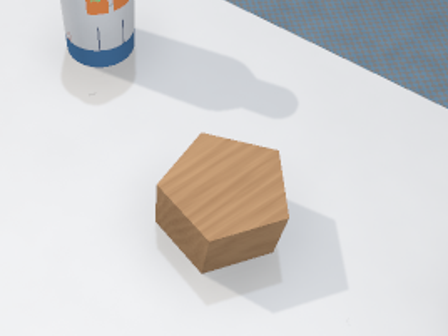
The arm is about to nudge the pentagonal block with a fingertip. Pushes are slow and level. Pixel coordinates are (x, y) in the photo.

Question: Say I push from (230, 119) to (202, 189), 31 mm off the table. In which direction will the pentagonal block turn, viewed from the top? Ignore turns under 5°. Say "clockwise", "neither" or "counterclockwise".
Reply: counterclockwise
